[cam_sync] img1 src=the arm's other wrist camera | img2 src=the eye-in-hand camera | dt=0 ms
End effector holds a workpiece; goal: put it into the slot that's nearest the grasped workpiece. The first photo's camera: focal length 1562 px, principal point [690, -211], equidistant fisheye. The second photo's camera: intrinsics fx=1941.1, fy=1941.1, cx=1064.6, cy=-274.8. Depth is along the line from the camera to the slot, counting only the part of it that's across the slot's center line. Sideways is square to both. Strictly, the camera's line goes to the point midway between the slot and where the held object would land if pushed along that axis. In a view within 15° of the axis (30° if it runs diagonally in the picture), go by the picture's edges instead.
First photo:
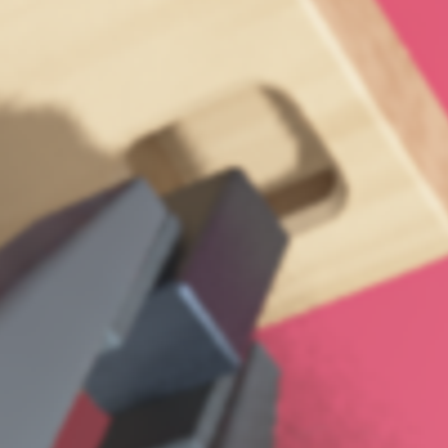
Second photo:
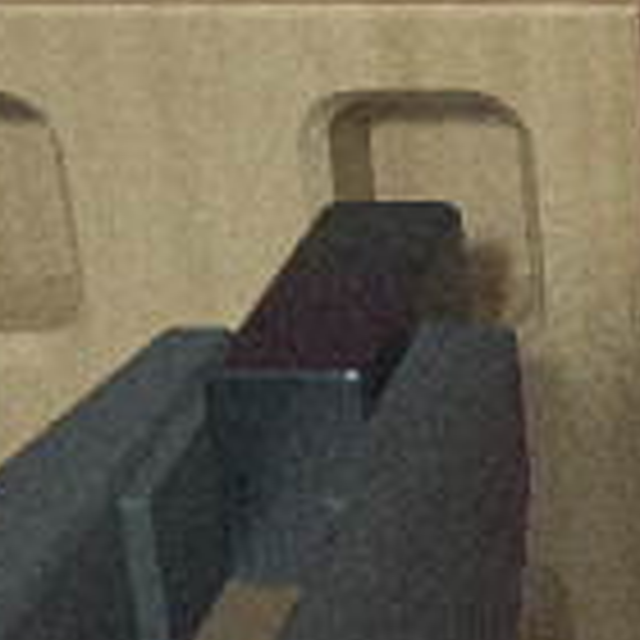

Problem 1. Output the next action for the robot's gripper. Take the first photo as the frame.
It's lined up and straight, so slide it straight in.
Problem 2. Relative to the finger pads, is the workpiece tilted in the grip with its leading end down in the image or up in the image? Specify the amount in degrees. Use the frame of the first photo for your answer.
0°
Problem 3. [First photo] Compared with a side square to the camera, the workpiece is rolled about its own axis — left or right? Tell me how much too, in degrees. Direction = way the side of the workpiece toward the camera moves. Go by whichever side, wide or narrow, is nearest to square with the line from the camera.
Right, 33°
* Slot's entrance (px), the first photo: [224, 178]
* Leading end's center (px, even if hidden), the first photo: [202, 229]
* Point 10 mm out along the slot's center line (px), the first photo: [202, 221]
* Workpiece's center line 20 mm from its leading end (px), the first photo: [152, 328]
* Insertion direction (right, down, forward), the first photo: [0.00, -0.28, 0.96]
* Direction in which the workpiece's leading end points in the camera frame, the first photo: [0.00, -0.29, 0.96]
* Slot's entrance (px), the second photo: [424, 230]
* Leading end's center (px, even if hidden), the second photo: [401, 297]
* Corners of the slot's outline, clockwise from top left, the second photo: [314, 109], [508, 109], [529, 346], [343, 346]
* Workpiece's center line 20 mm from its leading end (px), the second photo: [317, 444]
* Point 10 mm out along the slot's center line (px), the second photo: [387, 291]
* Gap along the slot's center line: 10 mm
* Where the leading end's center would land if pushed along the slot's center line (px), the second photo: [435, 238]
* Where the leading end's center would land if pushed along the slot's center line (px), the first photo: [224, 187]
